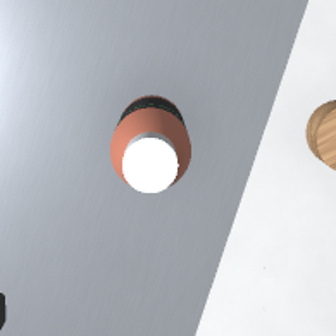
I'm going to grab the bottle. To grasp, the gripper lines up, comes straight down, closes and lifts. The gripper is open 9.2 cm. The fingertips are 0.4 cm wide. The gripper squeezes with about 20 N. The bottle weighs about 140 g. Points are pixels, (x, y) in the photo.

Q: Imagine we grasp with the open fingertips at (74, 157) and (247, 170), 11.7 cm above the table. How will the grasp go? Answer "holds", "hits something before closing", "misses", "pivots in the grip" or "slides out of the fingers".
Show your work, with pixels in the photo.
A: Way in: clear.
The fingers overlap it by 2.0 cm from their tips.
Width at the pads: 2.8 cm
Once gripped, the pads press on it head-on.
Weight: about 140 g
Center of mass: (151, 140), 0.3 cm horizontally from the middle of where it's gripped
The pads can hold that.
Answer: holds
